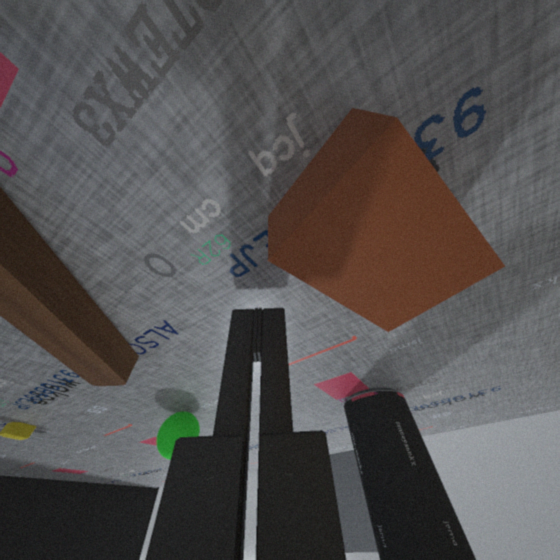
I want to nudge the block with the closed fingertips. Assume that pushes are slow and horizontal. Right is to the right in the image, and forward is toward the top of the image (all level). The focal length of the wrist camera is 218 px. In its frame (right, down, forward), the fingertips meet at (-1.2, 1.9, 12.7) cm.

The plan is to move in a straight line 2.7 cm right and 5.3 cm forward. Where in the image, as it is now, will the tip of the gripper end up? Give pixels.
(315, 230)

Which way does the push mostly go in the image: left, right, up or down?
up

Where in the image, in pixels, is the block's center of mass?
(373, 238)

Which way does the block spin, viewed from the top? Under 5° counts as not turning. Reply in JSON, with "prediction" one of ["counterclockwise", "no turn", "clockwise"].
{"prediction": "clockwise"}
